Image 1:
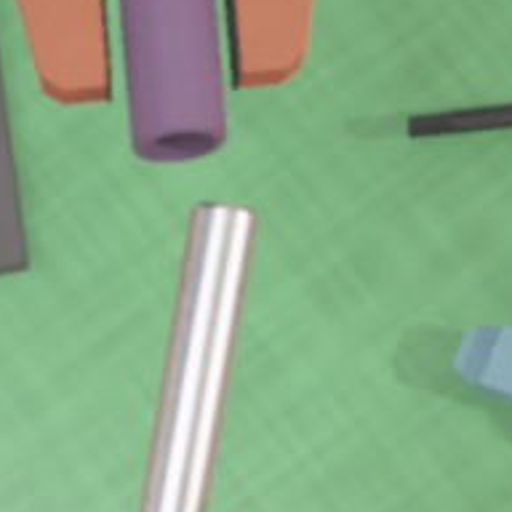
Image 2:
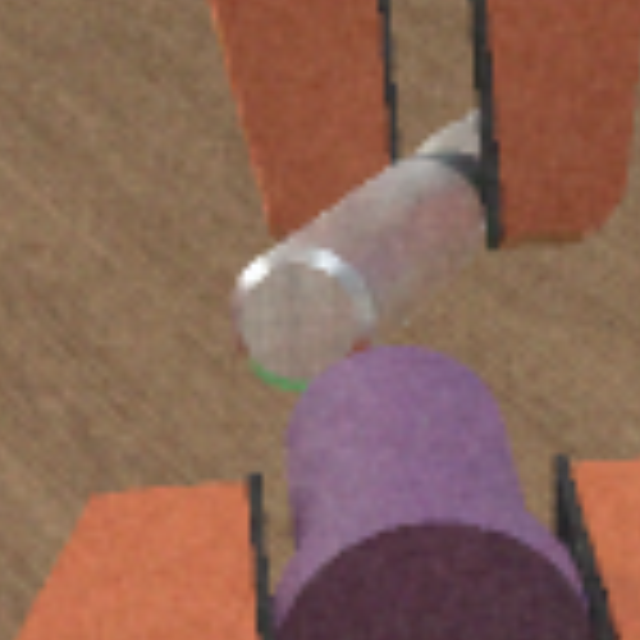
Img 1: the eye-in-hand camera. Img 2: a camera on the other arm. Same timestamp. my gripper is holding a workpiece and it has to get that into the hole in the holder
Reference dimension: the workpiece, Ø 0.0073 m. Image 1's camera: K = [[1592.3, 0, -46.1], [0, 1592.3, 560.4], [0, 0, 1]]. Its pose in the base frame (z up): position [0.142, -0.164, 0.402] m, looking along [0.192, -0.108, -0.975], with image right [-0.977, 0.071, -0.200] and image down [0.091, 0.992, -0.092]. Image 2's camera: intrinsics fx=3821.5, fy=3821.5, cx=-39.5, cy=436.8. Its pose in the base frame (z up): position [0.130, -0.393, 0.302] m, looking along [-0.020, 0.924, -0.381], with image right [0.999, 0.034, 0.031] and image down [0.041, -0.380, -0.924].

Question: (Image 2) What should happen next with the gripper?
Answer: Tilt the workpiece's rear end 12.9° left and 13.2° closer to the camera, pivoting on its leading end. Shift the workpiece 4 mm right and 4 mm farther from the camera. Then guide it straight in.
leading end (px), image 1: (226, 207)
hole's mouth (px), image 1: (179, 146)
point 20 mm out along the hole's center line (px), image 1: (195, 326)
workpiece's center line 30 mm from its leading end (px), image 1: (177, 486)
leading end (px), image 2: (298, 322)
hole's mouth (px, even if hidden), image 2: (394, 445)
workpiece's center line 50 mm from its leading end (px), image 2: (468, 183)
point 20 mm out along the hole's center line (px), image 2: (367, 296)
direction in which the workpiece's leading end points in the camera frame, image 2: [-0.29, 0.20, -0.94]
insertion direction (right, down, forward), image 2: [-0.03, 0.39, -0.92]
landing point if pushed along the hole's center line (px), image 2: (306, 385)
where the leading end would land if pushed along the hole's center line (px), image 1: (219, 131)
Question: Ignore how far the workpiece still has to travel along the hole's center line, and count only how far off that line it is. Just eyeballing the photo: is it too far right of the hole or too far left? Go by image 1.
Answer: It's too far right.
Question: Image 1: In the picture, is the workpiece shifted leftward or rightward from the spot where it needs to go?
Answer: It's shifted rightward.
